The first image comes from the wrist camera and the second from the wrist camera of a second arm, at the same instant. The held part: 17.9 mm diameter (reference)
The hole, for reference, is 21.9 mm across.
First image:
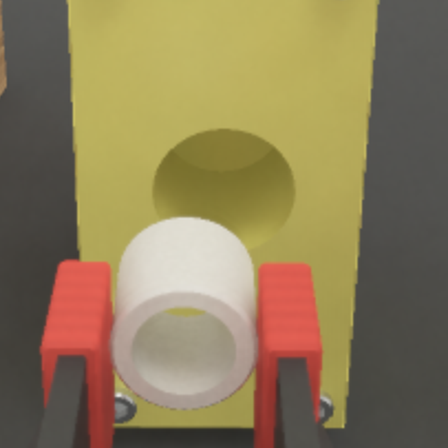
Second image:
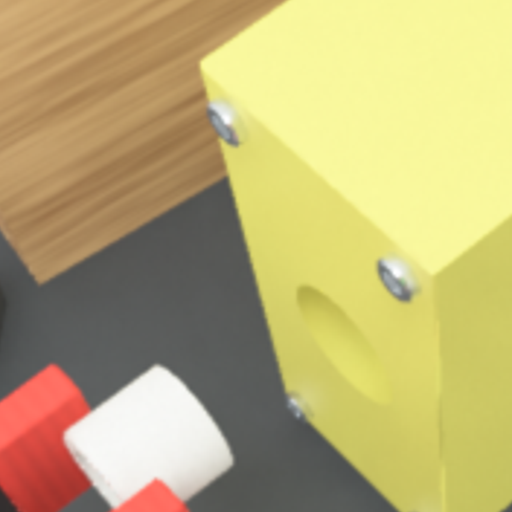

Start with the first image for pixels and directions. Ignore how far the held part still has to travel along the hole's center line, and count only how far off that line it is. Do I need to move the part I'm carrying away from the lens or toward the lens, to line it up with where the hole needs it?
I need to move it away from the lens.
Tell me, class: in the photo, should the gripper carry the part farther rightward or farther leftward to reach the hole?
It should carry it farther rightward.
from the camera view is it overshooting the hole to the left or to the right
to the left
